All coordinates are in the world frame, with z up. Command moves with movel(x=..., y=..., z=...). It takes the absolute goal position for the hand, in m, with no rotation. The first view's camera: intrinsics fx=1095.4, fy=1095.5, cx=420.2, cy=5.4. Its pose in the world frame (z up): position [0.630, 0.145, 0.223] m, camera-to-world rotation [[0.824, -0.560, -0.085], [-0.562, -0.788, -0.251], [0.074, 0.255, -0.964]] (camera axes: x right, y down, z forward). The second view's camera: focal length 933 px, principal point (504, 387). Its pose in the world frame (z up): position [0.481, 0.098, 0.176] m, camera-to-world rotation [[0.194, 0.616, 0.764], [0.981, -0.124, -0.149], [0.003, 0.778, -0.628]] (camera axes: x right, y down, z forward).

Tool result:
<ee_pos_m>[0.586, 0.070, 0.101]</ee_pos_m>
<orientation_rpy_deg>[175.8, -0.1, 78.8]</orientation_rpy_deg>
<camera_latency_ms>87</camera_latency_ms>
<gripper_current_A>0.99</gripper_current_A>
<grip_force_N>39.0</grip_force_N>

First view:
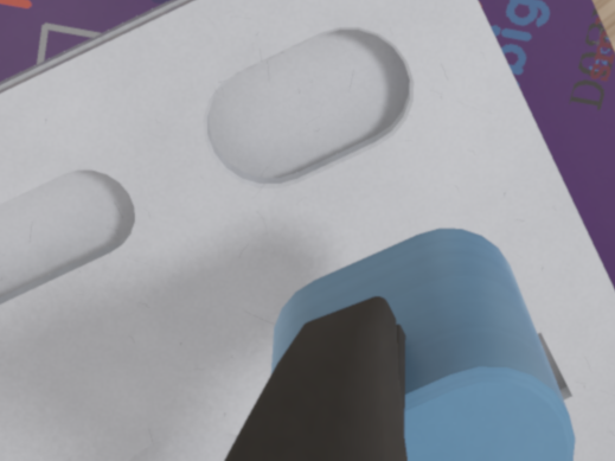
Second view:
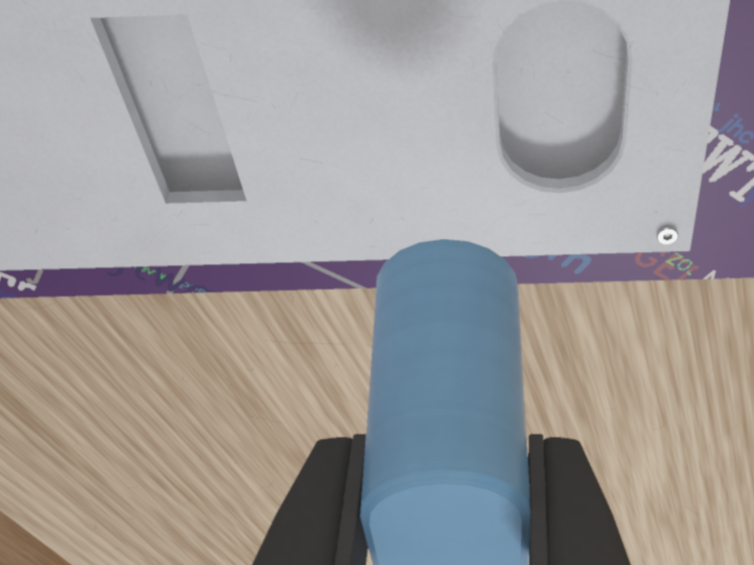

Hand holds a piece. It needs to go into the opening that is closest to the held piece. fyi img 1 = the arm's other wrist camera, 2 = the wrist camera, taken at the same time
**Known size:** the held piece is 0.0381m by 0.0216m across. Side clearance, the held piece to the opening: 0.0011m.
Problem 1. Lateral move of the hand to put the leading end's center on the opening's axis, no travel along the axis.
movel(x=0.583, y=0.090, z=0.101)

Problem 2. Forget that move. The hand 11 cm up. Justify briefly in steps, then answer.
Now at [0.586, 0.070, 0.101]
Move by [0.000, 0.000, 0.110]
x: 0.586 + 0.000 = 0.586
y: 0.070 + 0.000 = 0.070
z: 0.101 + 0.110 = 0.211
=> movel(x=0.586, y=0.070, z=0.211)
